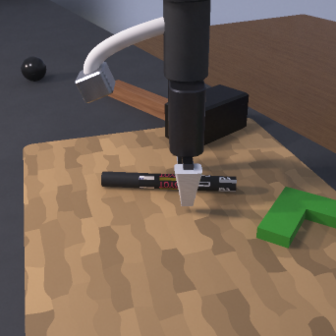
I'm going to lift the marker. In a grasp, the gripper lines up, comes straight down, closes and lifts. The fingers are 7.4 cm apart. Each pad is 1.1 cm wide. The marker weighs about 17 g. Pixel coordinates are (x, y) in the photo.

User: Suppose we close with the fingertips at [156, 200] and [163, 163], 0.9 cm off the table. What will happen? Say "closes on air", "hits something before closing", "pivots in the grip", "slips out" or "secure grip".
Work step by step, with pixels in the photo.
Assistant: Way in: clear.
The fingers overlap it by 0.7 cm from their tips.
Width at the pads: 1.5 cm
Once gripped, the pads press on it about 5° from head-on.
Weight: about 17 g
Center of mass: [168, 181], 0.9 cm horizontally from the middle of where it's gripped
The pads can hold that.
Answer: secure grip
